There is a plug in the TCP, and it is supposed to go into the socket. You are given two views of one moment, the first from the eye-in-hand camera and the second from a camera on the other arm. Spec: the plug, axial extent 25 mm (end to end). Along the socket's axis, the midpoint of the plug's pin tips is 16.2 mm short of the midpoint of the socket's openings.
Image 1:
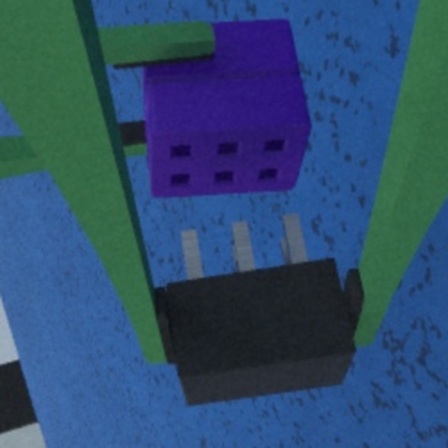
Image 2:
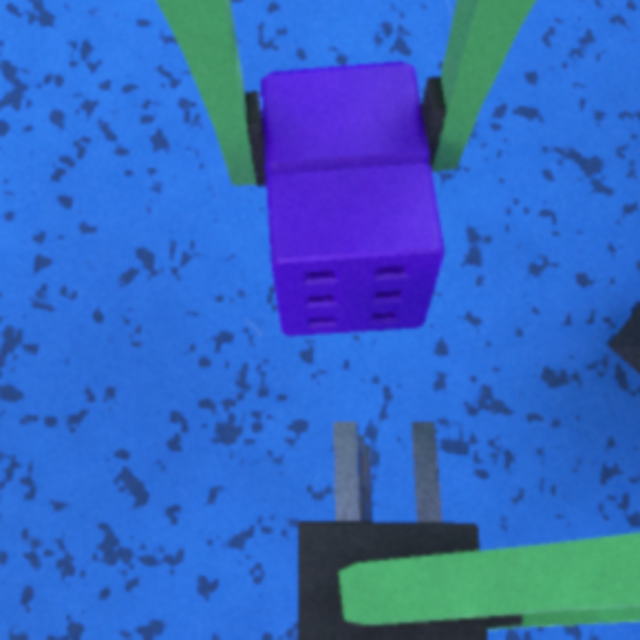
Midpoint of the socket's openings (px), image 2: (355, 299)
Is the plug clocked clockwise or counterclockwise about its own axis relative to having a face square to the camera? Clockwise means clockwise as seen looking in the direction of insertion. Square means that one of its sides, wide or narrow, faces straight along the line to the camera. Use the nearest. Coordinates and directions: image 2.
Counterclockwise
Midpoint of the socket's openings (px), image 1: (227, 164)
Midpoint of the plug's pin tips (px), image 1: (239, 237)
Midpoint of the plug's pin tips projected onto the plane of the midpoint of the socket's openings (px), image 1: (228, 157)
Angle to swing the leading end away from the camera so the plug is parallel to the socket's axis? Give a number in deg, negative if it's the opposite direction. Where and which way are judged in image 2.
3
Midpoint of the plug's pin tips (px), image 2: (388, 435)
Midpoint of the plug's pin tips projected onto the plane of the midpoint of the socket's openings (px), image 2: (372, 298)
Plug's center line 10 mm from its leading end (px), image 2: (393, 533)
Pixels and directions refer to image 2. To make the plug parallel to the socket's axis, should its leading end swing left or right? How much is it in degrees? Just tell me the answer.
4° left
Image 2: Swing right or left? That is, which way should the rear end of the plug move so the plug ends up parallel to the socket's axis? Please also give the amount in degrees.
4° right
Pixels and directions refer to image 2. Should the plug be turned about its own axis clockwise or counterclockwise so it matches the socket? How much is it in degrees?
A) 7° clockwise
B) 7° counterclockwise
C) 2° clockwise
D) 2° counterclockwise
A
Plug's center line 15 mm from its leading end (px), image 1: (254, 322)
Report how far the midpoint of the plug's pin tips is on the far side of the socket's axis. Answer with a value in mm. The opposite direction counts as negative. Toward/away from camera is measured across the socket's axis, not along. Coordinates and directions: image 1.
-2.1
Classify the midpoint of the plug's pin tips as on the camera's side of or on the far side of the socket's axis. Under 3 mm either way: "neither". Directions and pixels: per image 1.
neither
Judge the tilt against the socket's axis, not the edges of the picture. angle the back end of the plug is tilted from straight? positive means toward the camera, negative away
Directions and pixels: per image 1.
-4°
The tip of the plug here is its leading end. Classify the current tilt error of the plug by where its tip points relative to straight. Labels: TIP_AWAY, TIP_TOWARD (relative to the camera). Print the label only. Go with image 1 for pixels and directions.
TIP_TOWARD
